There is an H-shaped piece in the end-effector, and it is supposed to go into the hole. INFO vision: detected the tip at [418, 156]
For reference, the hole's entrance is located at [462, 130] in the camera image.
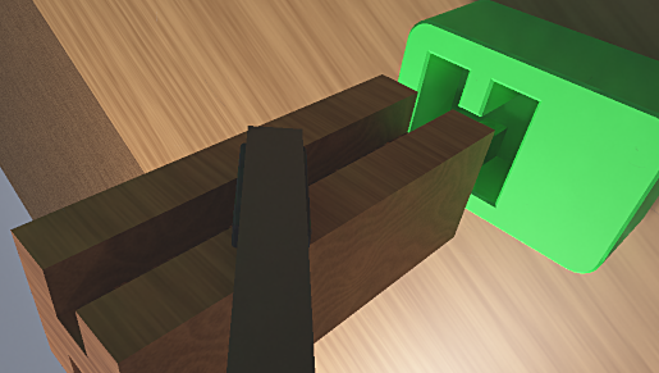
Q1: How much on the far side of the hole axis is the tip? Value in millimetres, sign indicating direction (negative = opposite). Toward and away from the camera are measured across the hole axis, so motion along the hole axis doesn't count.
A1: -8.5
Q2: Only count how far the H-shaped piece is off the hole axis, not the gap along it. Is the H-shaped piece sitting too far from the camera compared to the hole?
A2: No
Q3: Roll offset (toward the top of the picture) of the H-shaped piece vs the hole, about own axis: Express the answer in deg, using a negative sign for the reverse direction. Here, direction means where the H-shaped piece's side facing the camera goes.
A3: 0
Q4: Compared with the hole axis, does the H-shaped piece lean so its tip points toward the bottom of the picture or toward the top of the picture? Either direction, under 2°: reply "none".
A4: none
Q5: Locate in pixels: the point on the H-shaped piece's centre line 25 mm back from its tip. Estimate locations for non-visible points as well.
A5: [367, 186]
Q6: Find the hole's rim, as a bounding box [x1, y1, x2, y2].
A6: [403, 58, 537, 198]
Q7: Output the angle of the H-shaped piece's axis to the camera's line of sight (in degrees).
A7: 41°
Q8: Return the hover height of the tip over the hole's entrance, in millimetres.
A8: 36.5 mm
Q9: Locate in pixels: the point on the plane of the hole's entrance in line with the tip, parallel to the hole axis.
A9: [480, 120]
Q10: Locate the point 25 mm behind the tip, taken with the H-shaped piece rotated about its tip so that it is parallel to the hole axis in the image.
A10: [367, 186]
